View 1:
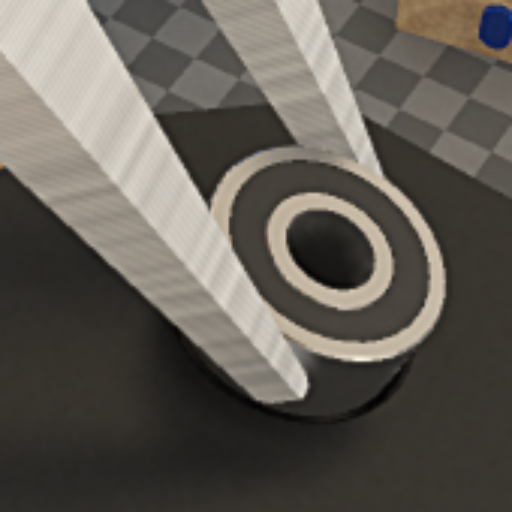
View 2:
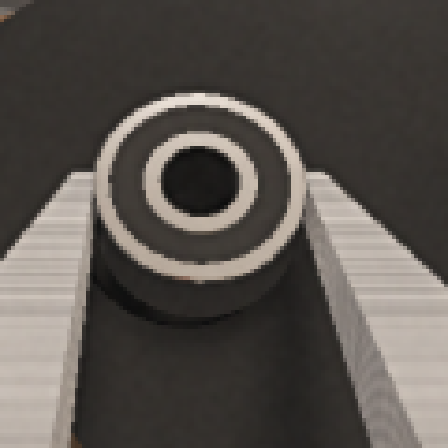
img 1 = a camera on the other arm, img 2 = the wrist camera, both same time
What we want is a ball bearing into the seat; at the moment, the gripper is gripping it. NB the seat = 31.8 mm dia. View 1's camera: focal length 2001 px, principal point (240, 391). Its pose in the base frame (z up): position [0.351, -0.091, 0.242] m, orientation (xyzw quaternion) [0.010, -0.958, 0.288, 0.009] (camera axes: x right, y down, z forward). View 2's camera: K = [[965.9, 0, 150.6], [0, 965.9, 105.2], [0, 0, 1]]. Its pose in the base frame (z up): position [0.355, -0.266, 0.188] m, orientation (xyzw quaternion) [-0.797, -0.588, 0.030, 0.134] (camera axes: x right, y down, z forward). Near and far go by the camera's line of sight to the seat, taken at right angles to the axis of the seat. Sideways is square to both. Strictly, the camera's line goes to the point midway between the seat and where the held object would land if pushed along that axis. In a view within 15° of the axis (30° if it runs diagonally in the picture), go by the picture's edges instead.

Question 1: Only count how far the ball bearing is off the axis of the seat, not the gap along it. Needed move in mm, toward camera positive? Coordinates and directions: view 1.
-2.3 mm

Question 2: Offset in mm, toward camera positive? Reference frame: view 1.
2.3 mm

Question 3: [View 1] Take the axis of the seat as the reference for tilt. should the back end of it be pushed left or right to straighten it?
left

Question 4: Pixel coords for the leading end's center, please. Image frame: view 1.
(287, 308)

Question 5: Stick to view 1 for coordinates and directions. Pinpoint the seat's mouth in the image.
(293, 311)

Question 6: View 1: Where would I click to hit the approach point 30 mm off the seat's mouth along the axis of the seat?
(372, 166)

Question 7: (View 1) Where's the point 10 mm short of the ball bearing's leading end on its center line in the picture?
(320, 264)

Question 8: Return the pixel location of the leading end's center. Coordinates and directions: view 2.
(196, 222)

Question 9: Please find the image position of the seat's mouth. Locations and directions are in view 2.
(181, 223)

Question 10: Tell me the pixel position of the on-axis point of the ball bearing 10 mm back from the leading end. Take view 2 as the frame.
(199, 191)

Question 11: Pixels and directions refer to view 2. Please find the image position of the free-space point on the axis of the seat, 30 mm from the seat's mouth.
(194, 137)

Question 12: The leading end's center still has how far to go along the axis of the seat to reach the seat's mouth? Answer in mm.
2.7 mm

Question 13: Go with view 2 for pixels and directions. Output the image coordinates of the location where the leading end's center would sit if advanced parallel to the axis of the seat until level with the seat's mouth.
(195, 229)

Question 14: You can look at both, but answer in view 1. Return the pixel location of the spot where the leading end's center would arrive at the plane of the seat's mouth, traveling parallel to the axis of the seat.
(281, 320)
